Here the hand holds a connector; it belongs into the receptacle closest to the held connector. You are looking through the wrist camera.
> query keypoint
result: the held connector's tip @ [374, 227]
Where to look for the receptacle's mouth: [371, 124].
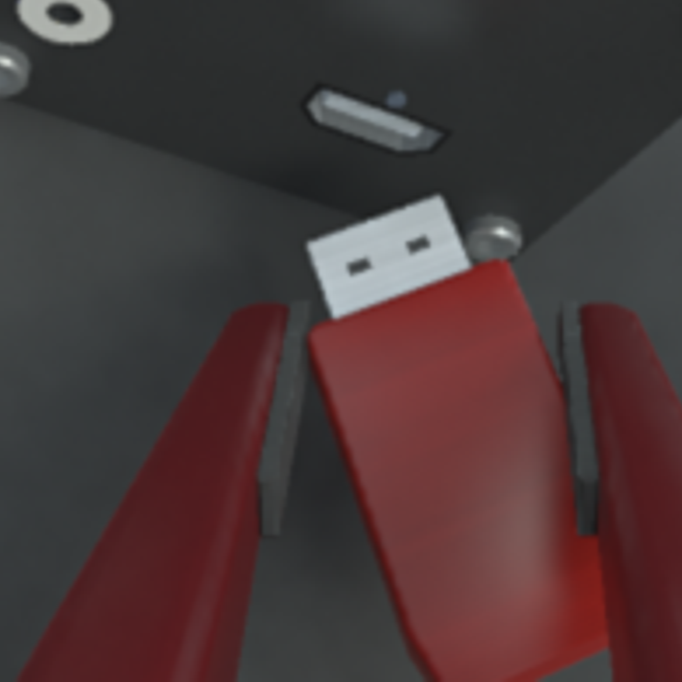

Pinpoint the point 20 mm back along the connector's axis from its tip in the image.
[447, 414]
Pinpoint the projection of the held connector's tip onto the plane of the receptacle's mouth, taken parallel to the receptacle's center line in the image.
[381, 123]
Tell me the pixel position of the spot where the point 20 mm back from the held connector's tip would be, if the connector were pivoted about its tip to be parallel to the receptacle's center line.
[362, 419]
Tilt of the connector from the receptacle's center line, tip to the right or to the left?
left
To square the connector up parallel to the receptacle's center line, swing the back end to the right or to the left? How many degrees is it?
23 degrees left
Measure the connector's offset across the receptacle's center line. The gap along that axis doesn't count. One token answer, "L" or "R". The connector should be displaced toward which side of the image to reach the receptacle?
L
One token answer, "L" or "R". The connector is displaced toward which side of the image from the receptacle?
R
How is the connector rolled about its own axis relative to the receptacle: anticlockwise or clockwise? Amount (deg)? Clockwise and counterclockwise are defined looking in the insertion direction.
31 degrees anticlockwise
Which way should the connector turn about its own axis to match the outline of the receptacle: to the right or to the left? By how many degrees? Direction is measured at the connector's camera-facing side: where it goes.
31 degrees right
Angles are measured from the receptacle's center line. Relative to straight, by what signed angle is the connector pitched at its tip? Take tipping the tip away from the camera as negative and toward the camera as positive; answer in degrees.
+6°
